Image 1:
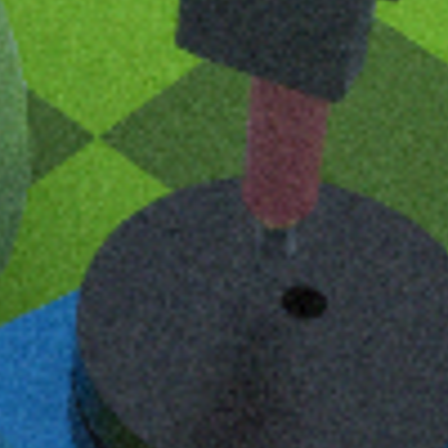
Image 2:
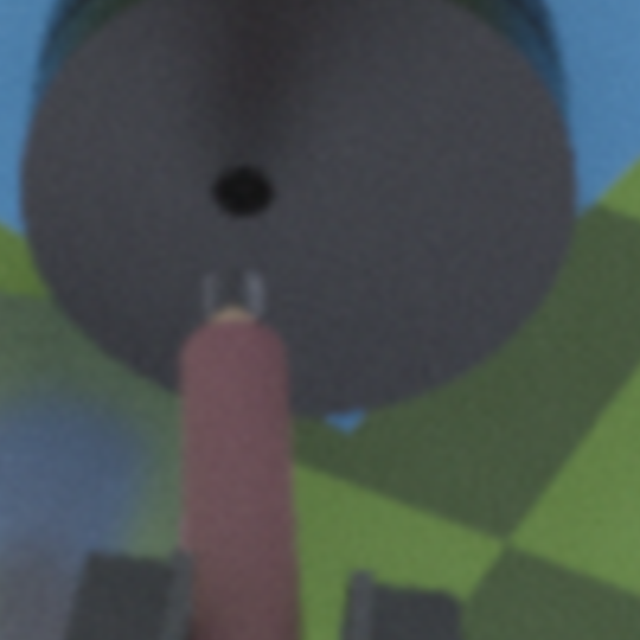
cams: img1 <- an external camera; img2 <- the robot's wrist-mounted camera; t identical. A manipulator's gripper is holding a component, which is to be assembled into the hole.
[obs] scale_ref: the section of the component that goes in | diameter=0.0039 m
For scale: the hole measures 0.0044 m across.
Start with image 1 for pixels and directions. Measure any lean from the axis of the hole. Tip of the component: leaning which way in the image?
Right
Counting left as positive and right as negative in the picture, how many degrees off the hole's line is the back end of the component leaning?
2°
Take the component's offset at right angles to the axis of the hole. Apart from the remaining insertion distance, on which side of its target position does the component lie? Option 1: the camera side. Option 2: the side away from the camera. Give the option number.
2
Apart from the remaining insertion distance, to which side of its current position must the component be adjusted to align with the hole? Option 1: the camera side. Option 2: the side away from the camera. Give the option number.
1
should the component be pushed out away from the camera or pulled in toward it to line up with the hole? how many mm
pulled in toward the camera, 1.2 mm
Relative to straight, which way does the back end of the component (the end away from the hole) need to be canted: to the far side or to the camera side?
Far side
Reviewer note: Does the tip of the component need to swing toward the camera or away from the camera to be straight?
The tip needs to swing 3° toward the camera.
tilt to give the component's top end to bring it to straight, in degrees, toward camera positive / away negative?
-3°
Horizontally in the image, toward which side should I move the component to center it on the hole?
The right.
